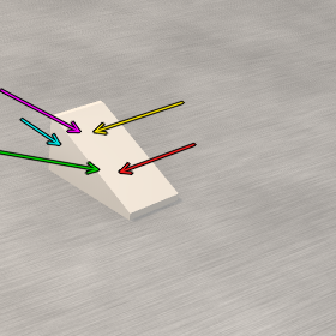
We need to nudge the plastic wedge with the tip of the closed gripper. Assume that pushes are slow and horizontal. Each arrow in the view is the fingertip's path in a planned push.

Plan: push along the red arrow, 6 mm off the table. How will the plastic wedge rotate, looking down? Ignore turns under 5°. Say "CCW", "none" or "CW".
CW
